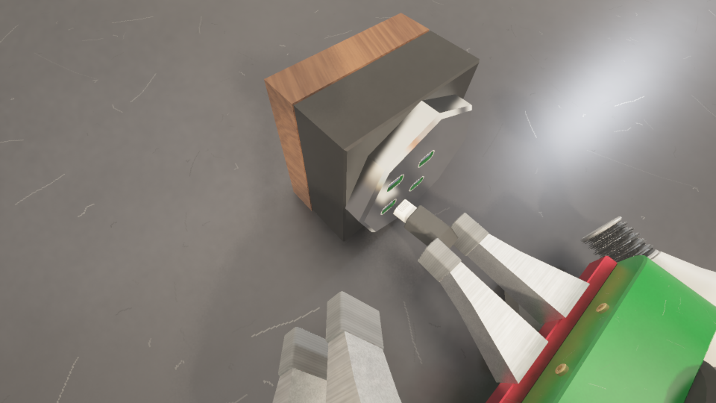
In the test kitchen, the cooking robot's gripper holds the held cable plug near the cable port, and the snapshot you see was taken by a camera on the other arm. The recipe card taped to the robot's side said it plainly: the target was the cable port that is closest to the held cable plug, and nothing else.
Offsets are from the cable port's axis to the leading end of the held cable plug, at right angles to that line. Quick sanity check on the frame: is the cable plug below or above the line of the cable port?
Above
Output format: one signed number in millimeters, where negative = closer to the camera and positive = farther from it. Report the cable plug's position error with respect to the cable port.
5
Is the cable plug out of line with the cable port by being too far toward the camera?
No
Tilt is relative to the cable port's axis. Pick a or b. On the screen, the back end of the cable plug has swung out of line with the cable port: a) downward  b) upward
b
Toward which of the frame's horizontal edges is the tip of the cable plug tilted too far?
Toward the bottom edge
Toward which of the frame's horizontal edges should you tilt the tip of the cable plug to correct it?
Toward the top edge
